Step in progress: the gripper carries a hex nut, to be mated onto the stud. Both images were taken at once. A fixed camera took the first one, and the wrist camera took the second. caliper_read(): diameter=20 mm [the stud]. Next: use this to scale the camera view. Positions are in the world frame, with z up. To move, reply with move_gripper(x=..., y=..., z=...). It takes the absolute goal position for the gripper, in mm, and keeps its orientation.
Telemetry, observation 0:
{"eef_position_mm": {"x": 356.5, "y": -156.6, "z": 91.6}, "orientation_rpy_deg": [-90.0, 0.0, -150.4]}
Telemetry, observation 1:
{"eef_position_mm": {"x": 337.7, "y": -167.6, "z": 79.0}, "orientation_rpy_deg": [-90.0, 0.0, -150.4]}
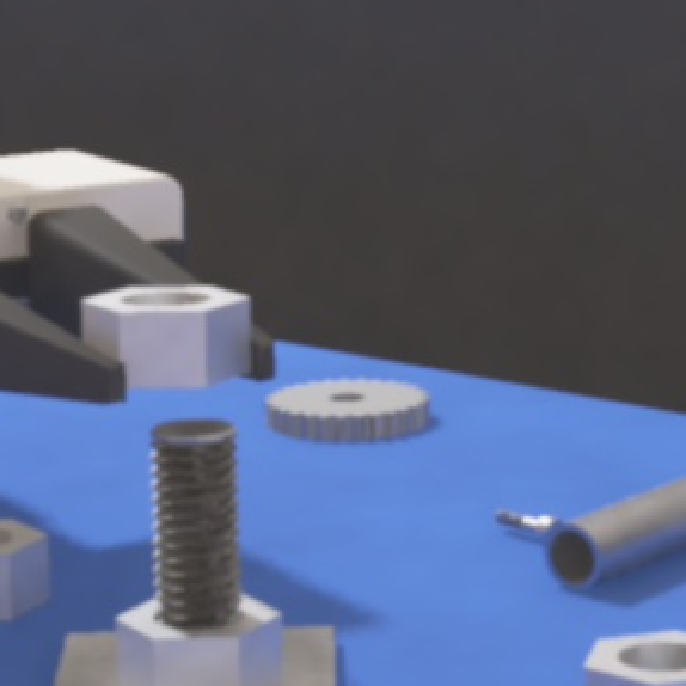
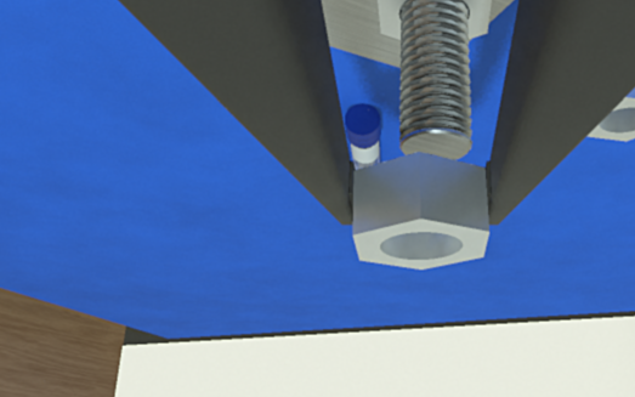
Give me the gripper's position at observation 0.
{"x": 356.5, "y": -156.6, "z": 91.6}

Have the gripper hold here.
move_gripper(x=337.7, y=-167.6, z=79.0)

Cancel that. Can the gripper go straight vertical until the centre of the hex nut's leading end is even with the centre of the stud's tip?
move_gripper(x=337.7, y=-167.6, z=67.2)
